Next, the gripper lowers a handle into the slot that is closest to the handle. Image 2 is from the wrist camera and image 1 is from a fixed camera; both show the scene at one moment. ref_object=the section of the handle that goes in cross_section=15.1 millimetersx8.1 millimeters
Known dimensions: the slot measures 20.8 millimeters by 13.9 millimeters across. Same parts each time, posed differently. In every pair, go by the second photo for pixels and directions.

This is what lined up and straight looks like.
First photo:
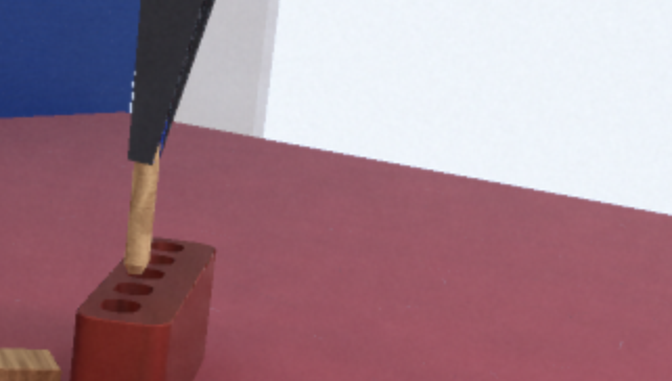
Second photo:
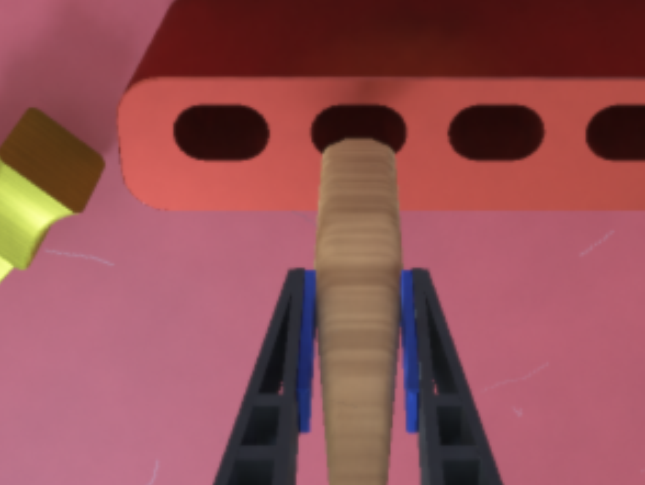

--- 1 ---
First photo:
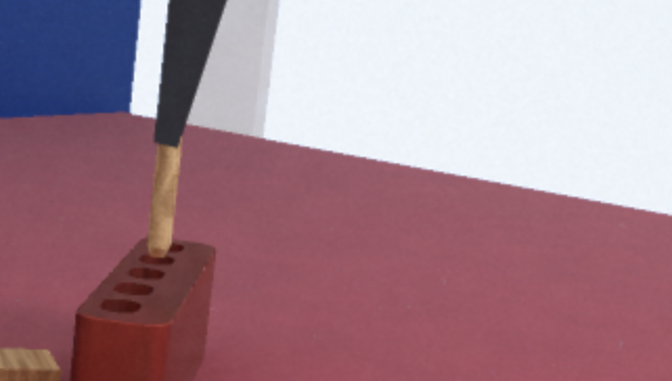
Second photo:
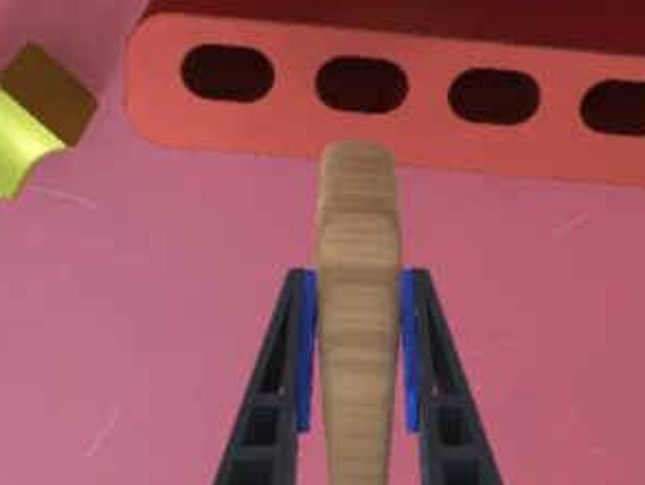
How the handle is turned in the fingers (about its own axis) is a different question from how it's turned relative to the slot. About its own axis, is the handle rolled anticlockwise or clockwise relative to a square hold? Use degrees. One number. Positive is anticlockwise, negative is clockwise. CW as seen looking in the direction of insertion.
-3
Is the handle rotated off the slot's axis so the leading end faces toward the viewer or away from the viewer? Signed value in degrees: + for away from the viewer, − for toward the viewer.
0
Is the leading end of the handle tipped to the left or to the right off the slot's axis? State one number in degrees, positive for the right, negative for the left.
0
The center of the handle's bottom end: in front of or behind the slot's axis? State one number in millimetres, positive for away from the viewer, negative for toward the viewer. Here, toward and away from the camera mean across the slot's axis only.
7.5
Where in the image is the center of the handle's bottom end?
x=358, y=149
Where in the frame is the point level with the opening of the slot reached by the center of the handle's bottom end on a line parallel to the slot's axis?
x=358, y=115

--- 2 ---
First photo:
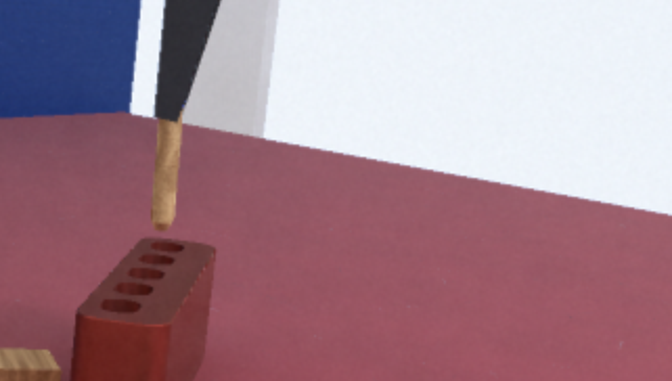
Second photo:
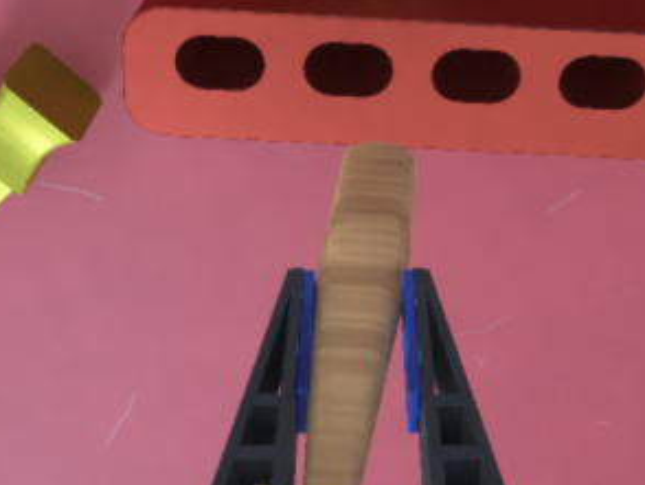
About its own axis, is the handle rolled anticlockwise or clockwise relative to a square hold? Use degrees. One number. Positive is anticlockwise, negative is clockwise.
0
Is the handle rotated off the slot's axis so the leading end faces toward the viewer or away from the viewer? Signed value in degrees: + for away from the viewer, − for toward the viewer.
1
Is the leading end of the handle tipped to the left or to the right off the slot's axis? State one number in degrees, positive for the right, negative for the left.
6
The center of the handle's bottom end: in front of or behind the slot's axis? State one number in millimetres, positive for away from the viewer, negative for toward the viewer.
7.3
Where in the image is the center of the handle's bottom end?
x=381, y=152
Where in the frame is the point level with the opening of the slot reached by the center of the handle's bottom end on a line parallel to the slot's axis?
x=378, y=98

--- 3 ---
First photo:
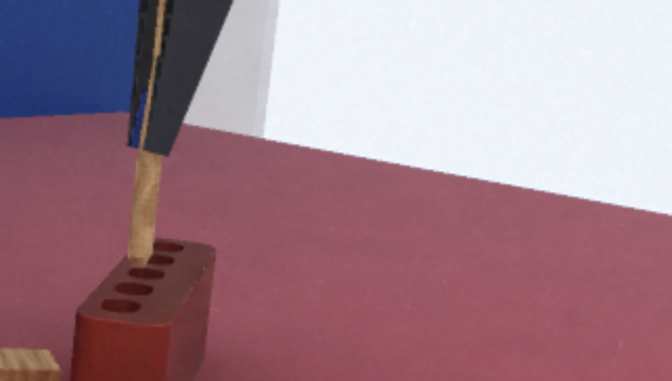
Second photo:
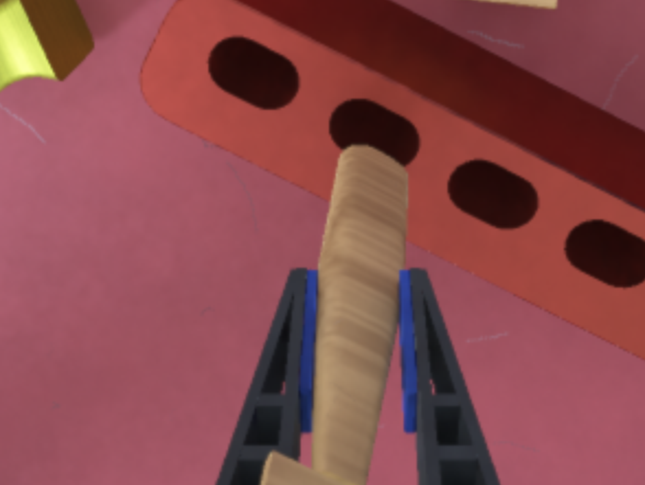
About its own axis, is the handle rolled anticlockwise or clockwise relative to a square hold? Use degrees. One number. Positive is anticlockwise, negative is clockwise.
-27
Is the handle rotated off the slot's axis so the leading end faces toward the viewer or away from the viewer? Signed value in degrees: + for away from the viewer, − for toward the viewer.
0
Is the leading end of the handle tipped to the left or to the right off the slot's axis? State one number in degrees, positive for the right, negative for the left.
0
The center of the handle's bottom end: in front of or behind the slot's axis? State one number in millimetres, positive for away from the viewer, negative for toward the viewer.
1.0
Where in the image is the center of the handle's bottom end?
x=374, y=161
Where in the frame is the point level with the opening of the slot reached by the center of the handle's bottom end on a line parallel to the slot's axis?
x=377, y=139

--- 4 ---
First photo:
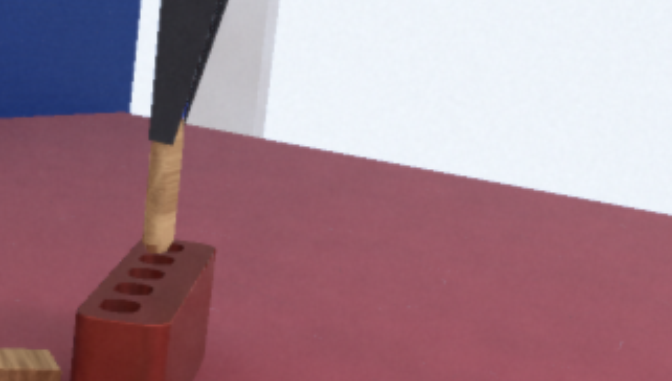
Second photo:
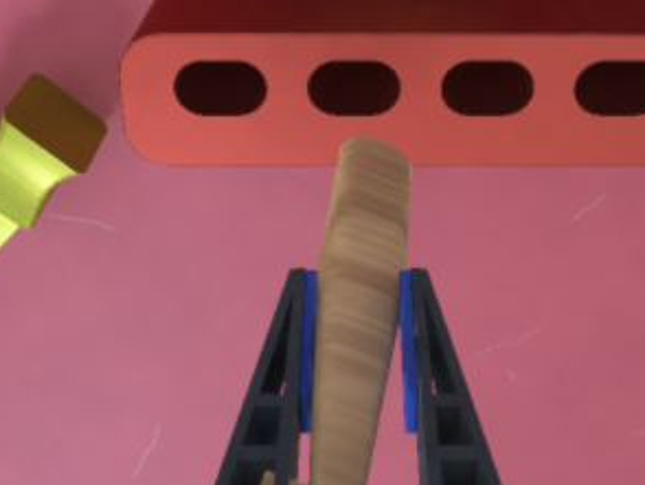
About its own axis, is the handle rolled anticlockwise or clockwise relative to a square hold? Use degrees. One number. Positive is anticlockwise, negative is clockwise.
-21
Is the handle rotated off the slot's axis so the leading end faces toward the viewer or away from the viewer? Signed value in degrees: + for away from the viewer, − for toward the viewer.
0
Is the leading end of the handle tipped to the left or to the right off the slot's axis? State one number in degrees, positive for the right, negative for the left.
5
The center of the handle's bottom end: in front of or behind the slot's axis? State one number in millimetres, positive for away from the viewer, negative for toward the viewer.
6.5
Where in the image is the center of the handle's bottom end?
x=376, y=150
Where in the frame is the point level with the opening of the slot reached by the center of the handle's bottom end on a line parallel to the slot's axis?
x=375, y=114

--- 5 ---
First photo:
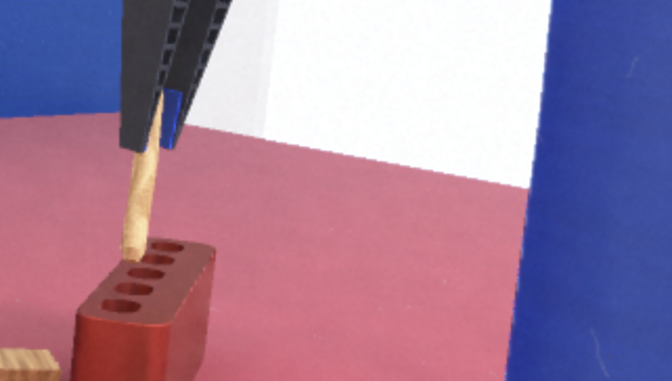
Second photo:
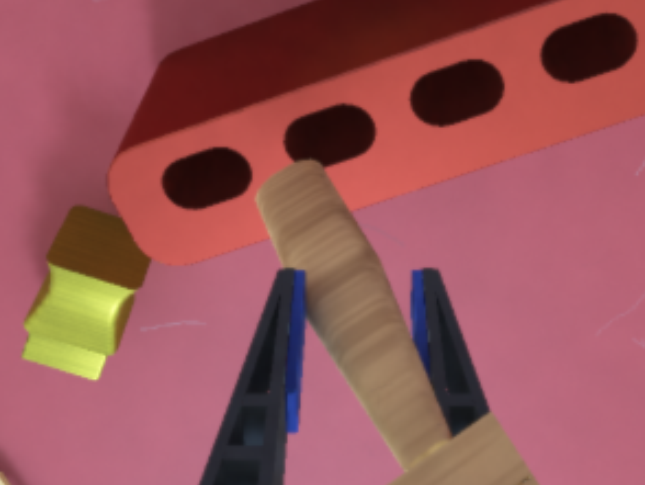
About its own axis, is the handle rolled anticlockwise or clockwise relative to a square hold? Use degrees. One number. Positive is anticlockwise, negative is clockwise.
25
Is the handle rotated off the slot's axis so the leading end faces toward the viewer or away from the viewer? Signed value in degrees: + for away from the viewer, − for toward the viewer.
10
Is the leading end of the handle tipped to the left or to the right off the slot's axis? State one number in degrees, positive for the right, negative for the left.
-17
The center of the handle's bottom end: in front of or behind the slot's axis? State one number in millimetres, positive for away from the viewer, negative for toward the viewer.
3.3
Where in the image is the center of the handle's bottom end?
x=286, y=178
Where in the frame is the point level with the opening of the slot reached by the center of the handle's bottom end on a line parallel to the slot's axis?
x=290, y=146
